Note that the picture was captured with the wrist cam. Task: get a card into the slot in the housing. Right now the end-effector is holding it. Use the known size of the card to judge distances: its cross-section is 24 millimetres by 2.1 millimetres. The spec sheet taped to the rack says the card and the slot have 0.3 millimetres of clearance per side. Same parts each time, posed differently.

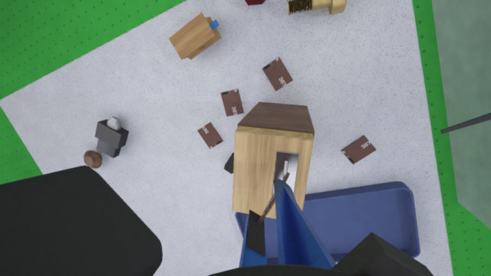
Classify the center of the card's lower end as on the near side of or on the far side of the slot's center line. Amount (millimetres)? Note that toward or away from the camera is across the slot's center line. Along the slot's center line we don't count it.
1.9 mm to the far side
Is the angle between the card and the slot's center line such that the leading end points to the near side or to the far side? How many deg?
1 deg to the near side
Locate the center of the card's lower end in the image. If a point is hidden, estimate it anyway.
(280, 185)

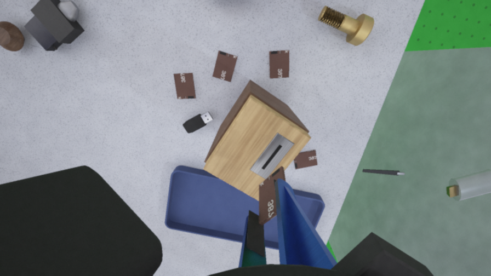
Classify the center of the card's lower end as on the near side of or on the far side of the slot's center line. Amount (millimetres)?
3.2 mm to the far side
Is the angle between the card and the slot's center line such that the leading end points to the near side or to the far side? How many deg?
15 deg to the near side
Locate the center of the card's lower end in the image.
(270, 176)

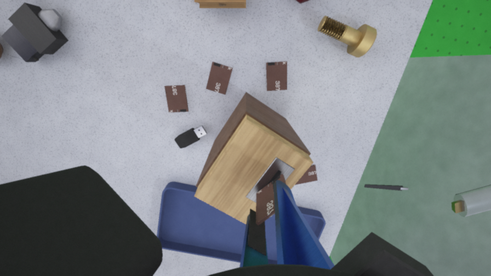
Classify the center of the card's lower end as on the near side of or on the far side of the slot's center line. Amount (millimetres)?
0.0 mm
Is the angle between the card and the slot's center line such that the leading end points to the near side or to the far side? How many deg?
1 deg to the far side
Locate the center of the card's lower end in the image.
(269, 184)

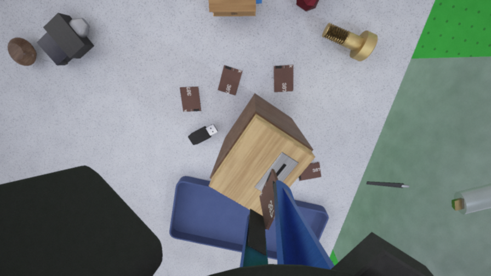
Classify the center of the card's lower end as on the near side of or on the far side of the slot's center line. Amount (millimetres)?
6.6 mm to the near side
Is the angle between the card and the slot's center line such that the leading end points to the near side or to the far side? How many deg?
3 deg to the near side
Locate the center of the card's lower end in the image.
(266, 183)

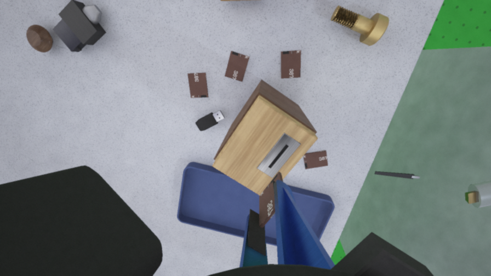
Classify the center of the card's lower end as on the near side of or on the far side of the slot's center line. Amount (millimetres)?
8.6 mm to the far side
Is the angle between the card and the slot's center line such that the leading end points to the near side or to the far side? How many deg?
2 deg to the far side
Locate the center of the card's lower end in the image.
(269, 184)
